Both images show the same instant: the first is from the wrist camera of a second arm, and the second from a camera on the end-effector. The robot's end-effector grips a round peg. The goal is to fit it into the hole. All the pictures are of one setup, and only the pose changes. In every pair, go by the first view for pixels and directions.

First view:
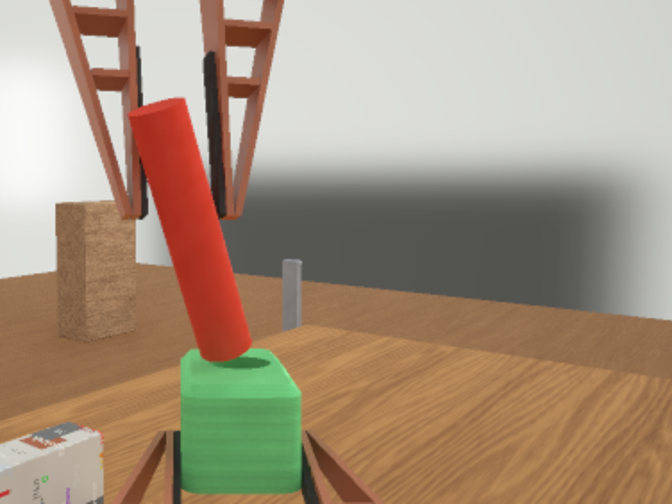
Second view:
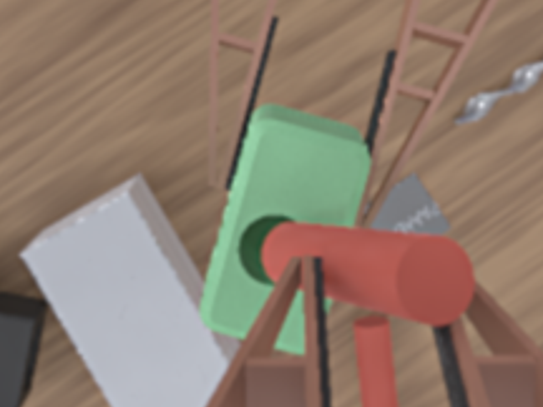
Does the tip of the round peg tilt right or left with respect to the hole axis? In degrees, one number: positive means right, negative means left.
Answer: 14
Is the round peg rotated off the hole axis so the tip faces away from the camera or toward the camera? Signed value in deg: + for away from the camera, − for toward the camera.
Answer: 19
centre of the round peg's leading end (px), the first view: [225, 347]
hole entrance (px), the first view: [240, 362]
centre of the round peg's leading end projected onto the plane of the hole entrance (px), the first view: [225, 363]

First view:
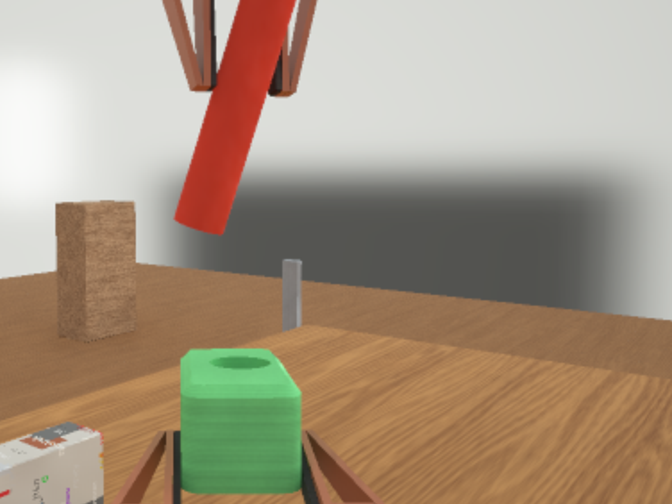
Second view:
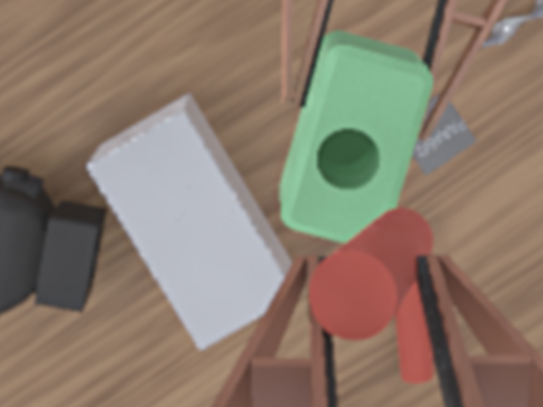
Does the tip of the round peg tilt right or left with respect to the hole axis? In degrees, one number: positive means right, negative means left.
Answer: -17
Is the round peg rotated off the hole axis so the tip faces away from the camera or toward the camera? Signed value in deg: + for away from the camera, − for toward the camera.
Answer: 8
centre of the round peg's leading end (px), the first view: [198, 226]
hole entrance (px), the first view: [240, 362]
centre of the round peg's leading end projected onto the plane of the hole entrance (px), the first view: [198, 359]
